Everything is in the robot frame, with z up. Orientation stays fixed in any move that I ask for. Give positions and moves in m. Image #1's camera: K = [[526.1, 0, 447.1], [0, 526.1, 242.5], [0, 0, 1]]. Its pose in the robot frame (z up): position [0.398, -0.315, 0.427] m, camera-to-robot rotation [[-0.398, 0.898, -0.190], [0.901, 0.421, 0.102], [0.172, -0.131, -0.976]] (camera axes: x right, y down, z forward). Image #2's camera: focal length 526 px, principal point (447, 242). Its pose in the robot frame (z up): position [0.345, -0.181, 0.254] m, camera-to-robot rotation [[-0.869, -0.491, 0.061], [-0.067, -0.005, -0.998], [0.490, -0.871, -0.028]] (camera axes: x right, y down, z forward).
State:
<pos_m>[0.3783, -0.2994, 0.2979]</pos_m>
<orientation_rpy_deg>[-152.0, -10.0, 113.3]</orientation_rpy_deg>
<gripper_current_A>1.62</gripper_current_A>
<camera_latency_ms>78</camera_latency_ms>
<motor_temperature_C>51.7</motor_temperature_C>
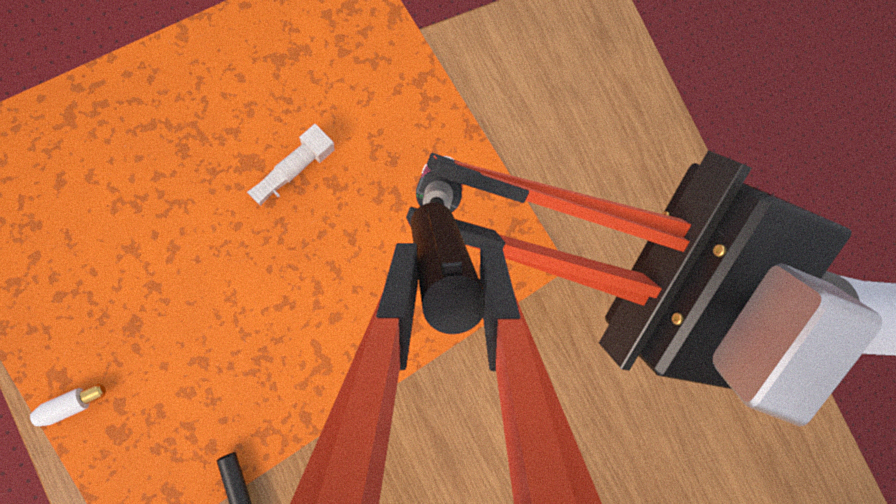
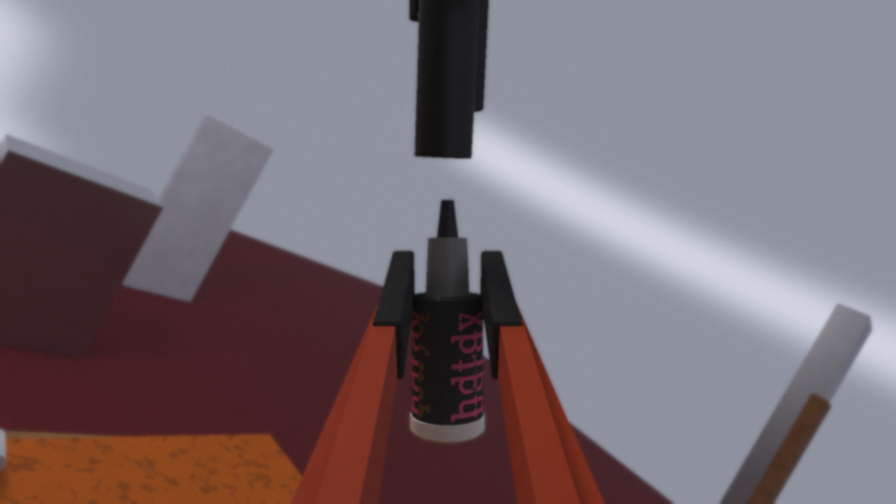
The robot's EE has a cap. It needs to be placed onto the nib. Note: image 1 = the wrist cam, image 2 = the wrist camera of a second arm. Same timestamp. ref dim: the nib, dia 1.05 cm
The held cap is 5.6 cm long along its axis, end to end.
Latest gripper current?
1.62 A
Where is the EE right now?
[0.3783, -0.2994, 0.2979]
